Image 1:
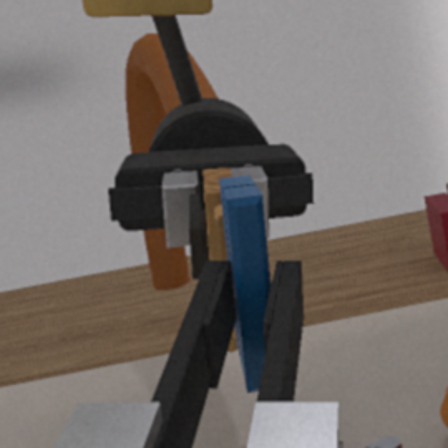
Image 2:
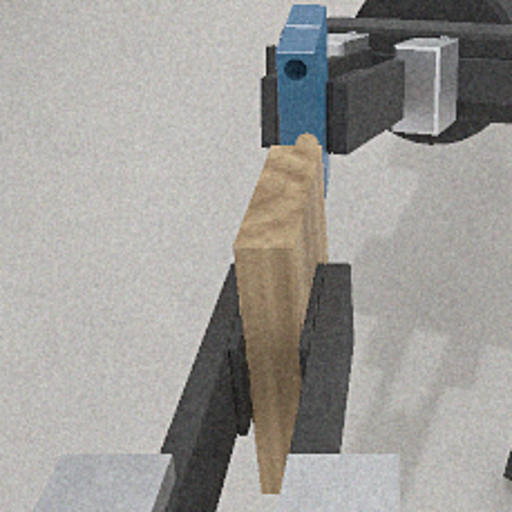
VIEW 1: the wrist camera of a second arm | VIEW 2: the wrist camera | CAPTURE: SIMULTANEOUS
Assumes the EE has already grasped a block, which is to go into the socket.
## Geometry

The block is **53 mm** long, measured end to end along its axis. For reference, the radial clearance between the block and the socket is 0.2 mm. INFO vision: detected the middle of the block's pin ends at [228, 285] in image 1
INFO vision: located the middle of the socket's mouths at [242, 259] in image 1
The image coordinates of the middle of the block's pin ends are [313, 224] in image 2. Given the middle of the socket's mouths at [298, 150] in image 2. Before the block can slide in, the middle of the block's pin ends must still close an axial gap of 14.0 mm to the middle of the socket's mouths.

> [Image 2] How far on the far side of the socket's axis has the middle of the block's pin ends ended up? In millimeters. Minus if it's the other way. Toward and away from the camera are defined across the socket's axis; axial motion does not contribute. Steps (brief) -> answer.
Image 2: leading end at [313, 224], socket at [298, 150]
Image 1: leading end at [228, 285], socket at [242, 259]
Let g be the gap along the axis, d the offset away from image 2's camera, and s the offset to the right in image 2
s ≈ 6.8 mm
In image 2 it looks 15.9 mm out along the axis: 0.49 g + 0.87 d - 0.03 s = 15.9
In image 1 it looks -6.1 mm out along the axis: 0.29 g - 0.96 d = -6.1
Solving: g = 14.0 mm, d = 10.6 mm
=> +10.6

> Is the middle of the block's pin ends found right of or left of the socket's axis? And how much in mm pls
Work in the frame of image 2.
6.8 mm right

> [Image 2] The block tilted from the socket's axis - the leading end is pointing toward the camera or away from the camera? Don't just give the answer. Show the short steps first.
If it were straight, the block would be seen about 34° from end-on
It's seen about 31° from end-on
Its tail end leans 34 - 31 = 3° toward the camera, so its leading end points away from the camera
=> Away

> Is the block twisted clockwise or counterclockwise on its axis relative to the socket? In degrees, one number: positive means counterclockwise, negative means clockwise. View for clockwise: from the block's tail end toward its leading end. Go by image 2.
+2

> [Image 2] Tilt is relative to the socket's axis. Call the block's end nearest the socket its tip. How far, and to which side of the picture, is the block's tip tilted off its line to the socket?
2° to the right

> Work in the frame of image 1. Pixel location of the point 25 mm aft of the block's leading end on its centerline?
[224, 259]

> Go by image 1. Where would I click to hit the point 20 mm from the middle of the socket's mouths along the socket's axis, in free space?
[237, 242]

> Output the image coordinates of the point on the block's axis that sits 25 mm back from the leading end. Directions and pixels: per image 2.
[298, 286]

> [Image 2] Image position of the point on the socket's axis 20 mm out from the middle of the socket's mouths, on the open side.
[288, 194]

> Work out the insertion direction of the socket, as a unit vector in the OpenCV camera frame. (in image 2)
[-0.01, -0.46, 0.89]

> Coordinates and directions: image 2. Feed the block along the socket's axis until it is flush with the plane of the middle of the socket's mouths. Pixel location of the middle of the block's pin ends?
[319, 192]

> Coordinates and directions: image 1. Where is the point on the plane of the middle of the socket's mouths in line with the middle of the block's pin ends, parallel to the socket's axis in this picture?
[231, 300]

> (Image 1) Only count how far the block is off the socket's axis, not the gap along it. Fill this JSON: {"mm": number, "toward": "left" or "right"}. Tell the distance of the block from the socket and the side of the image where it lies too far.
{"mm": 6.3, "toward": "left"}

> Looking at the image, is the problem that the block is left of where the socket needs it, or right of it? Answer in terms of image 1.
It's left of it.
